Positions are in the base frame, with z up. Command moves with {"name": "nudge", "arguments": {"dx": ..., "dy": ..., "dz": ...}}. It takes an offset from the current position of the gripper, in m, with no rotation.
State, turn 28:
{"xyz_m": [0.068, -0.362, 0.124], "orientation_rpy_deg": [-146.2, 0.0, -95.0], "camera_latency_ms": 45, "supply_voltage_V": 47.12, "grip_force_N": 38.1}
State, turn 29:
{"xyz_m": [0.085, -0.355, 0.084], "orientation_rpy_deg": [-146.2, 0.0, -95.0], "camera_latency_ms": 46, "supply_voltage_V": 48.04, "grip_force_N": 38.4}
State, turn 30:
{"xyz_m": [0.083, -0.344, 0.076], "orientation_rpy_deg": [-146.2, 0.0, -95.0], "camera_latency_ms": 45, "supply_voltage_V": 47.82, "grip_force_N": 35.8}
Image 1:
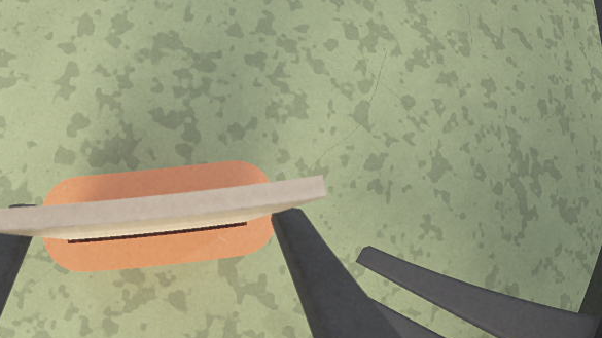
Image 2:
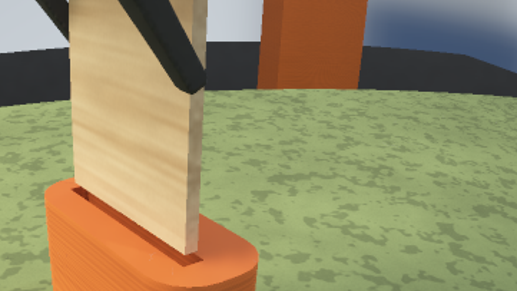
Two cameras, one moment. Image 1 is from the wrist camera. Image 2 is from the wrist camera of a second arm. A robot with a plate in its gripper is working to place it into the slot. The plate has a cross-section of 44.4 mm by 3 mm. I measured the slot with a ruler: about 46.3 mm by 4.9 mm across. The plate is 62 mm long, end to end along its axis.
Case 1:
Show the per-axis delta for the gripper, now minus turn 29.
[-0.002, 0.011, -0.008]
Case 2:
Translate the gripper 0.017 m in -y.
{"name": "nudge", "arguments": {"dx": 0.000, "dy": -0.017, "dz": 0.000}}
